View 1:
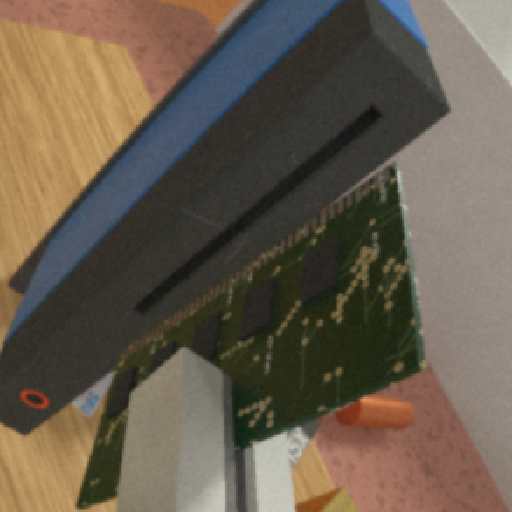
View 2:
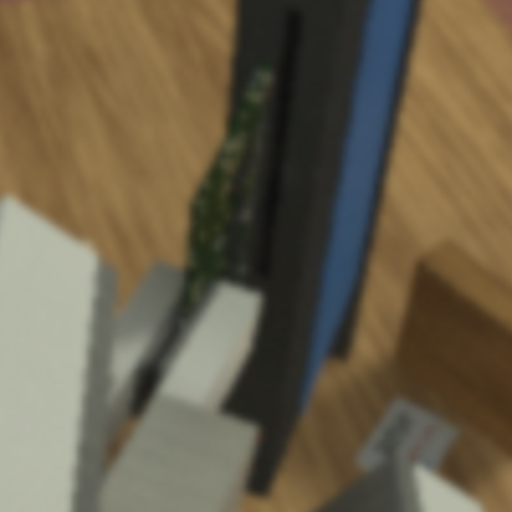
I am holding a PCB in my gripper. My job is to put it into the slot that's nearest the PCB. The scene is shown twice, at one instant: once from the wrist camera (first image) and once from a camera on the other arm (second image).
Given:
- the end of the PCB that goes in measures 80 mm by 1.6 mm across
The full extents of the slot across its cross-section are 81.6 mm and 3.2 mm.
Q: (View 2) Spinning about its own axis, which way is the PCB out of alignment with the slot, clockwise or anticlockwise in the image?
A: It's out clockwise.
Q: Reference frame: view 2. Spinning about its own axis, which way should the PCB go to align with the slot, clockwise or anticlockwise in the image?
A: It should go anticlockwise.
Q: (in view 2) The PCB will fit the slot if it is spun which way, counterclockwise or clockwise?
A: counterclockwise
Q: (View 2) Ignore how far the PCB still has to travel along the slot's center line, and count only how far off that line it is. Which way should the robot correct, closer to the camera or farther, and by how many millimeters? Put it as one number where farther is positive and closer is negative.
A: +2 mm
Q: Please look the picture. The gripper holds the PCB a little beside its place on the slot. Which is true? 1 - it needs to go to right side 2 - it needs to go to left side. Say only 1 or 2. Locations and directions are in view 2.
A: 1
